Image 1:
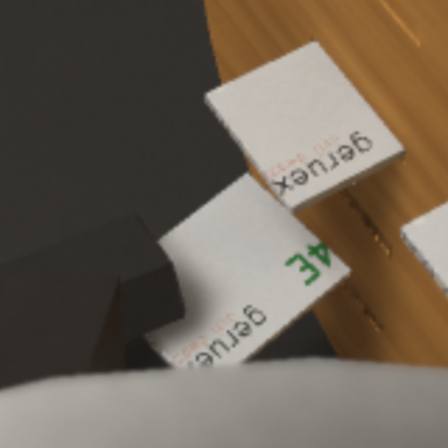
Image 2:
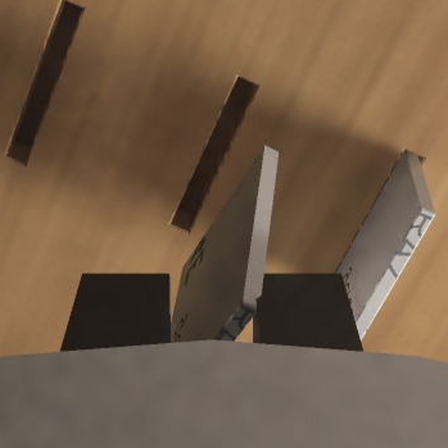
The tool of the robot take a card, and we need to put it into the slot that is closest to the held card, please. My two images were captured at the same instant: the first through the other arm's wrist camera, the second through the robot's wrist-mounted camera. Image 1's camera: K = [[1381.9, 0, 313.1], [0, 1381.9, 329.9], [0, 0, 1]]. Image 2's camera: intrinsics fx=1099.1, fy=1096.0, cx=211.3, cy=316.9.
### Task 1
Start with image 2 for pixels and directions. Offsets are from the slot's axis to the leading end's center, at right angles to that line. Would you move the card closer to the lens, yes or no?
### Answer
Yes
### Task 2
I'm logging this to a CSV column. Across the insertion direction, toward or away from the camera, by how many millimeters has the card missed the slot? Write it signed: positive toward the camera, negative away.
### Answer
-3.2
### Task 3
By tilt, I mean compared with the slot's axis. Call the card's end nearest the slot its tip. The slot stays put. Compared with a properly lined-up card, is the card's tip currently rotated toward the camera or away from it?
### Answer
The tip is rotated 12° toward the camera.
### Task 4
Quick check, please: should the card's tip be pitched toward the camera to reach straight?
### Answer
No
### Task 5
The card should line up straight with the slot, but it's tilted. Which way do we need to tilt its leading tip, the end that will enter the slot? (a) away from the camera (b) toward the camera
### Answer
a
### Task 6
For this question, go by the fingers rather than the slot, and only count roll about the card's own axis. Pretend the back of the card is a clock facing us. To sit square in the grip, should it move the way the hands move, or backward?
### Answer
It should move backward, 28°.
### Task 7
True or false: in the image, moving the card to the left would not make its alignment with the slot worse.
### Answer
True
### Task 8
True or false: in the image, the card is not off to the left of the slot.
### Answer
True
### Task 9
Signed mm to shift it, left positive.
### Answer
3.2 mm
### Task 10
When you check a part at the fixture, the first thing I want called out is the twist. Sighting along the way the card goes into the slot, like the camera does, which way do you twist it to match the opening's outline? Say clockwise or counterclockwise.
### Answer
counterclockwise
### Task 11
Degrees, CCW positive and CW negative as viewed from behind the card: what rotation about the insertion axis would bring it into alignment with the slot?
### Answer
5°
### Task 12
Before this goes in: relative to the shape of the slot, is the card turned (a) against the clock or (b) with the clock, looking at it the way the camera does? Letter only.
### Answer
b
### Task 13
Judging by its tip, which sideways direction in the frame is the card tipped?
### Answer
Right
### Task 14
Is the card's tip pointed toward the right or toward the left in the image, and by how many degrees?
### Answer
Toward the right, 2°
